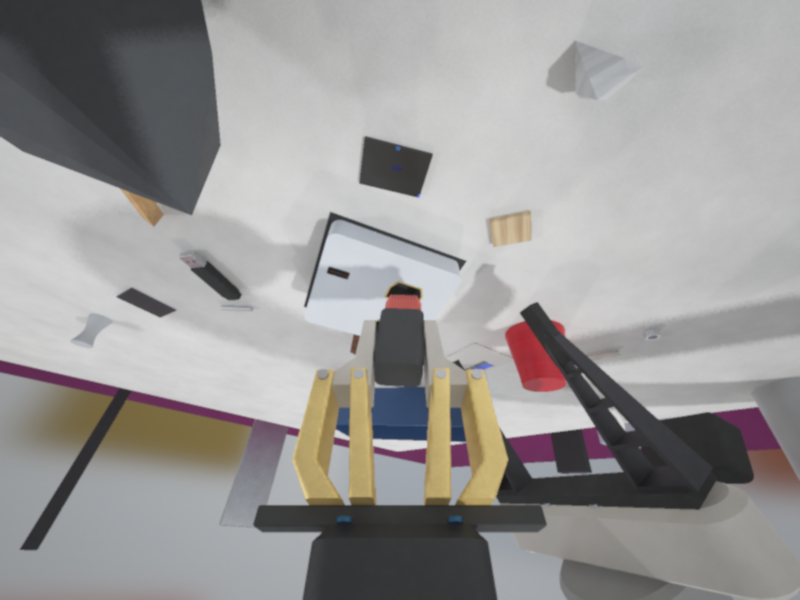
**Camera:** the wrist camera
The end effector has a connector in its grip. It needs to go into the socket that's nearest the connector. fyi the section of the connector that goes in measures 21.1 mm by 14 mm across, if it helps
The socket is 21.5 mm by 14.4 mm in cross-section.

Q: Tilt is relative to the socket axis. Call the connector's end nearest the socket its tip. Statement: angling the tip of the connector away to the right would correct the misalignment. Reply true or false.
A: false

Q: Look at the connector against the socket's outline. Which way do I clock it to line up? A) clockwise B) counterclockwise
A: A

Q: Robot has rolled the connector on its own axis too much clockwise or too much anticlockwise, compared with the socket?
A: anticlockwise

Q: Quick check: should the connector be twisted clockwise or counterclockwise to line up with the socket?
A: clockwise

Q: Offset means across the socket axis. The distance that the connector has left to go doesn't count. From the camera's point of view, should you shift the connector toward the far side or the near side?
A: The far side

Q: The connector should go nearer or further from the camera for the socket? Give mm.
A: Further, 7.2 mm.

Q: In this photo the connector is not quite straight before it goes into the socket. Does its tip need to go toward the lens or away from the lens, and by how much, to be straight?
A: Toward the lens, 6.9°

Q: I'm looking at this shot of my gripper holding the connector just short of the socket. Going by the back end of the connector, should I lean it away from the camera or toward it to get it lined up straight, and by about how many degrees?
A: Away from the camera, 6.9°

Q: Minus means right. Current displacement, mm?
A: 1.2 mm

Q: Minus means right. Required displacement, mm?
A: -1.2 mm
